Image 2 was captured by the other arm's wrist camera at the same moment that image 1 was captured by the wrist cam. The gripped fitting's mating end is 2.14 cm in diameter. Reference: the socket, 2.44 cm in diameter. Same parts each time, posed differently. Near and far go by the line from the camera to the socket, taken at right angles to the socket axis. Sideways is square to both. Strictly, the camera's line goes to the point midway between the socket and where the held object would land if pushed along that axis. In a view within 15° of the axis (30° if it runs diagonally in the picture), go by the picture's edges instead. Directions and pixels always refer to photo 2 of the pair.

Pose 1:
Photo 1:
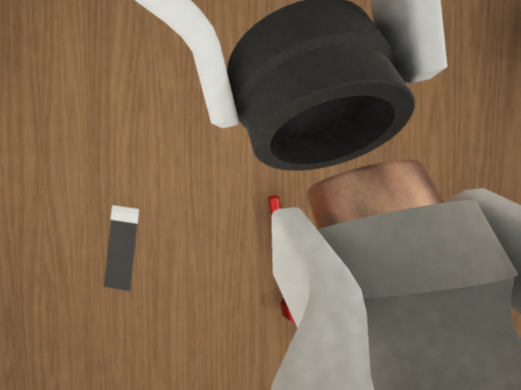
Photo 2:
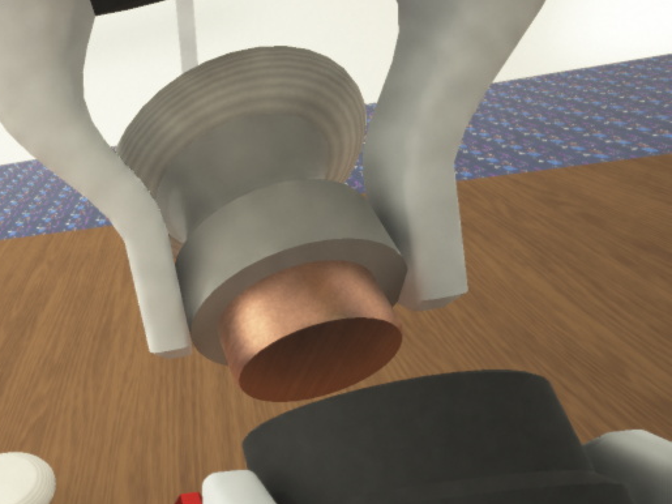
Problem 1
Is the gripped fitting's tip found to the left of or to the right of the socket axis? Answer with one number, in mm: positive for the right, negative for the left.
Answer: -5
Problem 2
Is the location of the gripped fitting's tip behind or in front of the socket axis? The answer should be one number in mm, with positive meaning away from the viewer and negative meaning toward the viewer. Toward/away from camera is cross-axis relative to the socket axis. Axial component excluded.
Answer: 2
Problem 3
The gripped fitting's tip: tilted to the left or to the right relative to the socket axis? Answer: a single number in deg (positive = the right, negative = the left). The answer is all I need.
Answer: 5
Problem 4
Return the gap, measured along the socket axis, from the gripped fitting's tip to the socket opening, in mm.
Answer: 9 mm

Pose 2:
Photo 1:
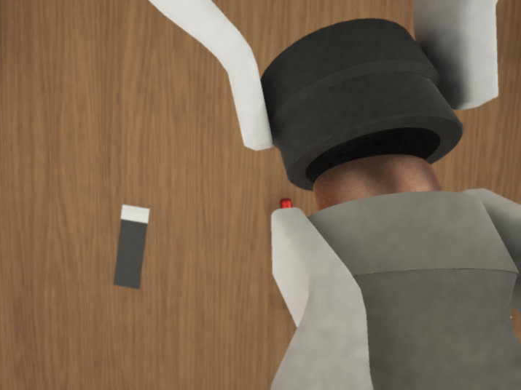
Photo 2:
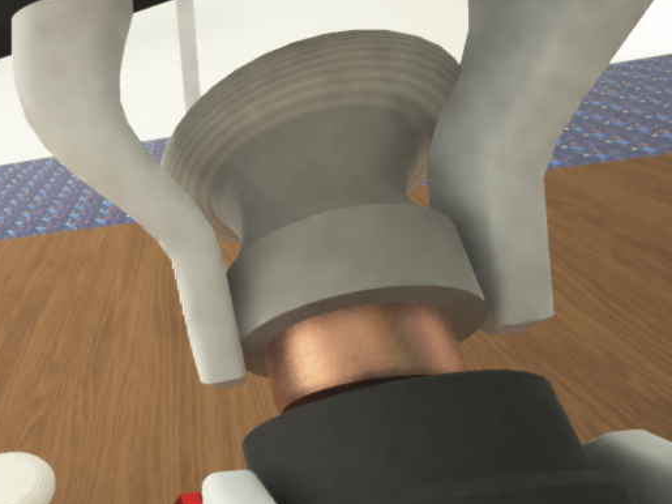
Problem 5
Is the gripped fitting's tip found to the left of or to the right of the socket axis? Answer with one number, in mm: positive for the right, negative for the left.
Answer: -1
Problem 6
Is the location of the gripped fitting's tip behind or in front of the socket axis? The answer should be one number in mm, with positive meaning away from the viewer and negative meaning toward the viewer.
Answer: 2
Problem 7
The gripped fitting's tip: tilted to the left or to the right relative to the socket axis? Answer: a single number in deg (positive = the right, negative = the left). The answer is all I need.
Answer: -4
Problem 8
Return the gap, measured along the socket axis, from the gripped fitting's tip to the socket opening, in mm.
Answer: 3 mm
